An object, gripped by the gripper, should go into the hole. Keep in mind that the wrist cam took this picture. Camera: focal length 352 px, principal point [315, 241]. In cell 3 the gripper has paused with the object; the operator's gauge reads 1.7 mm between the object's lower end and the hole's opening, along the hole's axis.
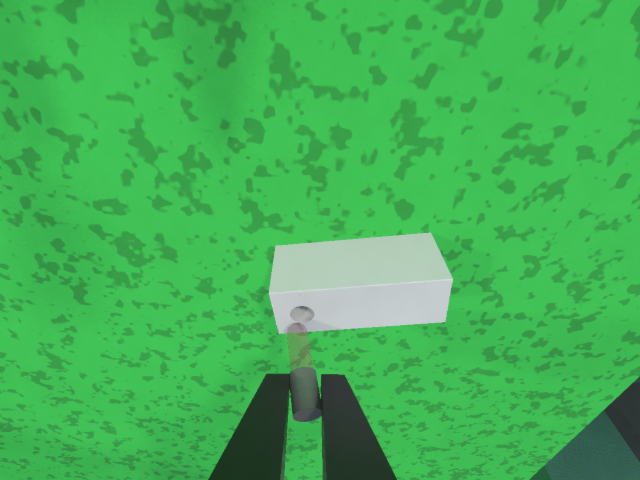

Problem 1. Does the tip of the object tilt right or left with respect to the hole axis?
Left
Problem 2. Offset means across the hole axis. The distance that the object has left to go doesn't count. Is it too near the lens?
No
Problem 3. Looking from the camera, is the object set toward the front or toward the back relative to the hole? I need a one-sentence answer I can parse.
It is set toward the back.
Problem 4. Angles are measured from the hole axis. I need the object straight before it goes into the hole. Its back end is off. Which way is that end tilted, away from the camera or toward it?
Away from the camera.
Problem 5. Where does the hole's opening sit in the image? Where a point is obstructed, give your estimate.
[302, 314]
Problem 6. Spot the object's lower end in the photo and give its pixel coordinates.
[295, 324]
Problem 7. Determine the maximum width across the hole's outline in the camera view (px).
24
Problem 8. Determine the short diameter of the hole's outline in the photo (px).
17
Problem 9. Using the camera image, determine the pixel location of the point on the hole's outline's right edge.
[314, 314]
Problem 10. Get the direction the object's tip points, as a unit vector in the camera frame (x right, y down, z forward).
[-0.15, -0.64, 0.75]
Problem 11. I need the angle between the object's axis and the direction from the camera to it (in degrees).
54.0
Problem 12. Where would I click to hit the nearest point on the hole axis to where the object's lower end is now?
[302, 317]
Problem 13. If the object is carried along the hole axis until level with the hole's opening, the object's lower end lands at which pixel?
[296, 321]
